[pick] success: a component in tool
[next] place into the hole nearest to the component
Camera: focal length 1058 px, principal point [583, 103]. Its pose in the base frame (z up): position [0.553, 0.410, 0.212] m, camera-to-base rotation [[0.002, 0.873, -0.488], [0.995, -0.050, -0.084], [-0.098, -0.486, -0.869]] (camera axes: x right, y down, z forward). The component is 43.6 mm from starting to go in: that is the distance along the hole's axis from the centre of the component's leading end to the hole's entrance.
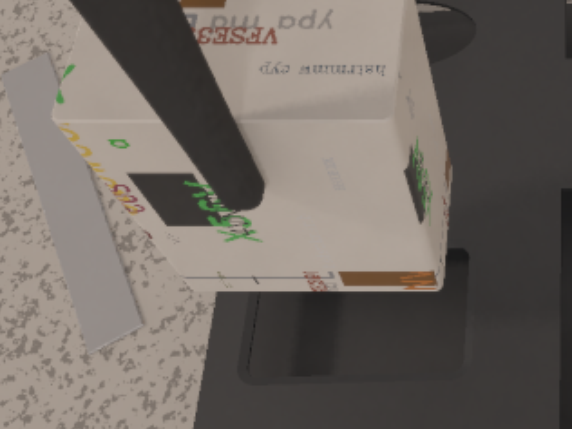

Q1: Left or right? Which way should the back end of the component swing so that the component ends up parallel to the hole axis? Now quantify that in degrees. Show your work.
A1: Lower end at [325, 225]
50 mm back along its center line: [259, 87]
If it were straight, that would be at [225, 102]
The difference has a component of 30.4 px right
At about 6.21 px/mm, that's 30.4 / 6.21 = 4.9 mm
Its back end leans asin(4.9 / 50) = 6° that way, so its lower end points left
Final answer: 6° left
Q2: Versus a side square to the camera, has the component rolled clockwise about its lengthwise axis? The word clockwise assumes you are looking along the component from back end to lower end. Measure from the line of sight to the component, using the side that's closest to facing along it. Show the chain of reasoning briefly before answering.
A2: Across its lower end, its midline runs from [202, 225] to [448, 225]
Square to the camera, that would run from [206, 282] to [436, 172]
So it's rolled about 29° clockwise
Final answer: Yes
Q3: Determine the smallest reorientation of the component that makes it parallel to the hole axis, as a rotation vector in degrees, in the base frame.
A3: [6, 3, 0]
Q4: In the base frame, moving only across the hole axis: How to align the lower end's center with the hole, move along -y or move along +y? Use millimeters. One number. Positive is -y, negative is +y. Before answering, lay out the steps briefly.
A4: Move right ≈ -5.5 mm, along [0.00, 1.00, 0.00]
Move down in the image ≈ 2.7 mm, along [1.00, 0.00, 0.00]
y: -5.5 × 1.0 + 2.7 × 0.0 = -5.5 mm
Final answer: 5.5
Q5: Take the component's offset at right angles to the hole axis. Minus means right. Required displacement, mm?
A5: 5.5 mm
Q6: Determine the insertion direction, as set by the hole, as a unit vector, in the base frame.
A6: [0.00, 0.00, -1.00]
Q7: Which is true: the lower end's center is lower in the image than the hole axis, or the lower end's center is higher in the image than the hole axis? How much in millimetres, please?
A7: 2.7 mm higher
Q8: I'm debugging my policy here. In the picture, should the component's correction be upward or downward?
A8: Downward
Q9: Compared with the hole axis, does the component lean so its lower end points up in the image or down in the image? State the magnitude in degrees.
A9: 3° down
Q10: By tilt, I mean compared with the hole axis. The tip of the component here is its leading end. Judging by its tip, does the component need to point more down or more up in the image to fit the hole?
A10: up
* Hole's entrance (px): [359, 310]
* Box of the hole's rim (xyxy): [244, 245, 469, 376]
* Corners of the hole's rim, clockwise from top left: [263, 254], [469, 245], [462, 370], [244, 376]
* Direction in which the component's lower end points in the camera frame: [0.00, 0.53, 0.85]
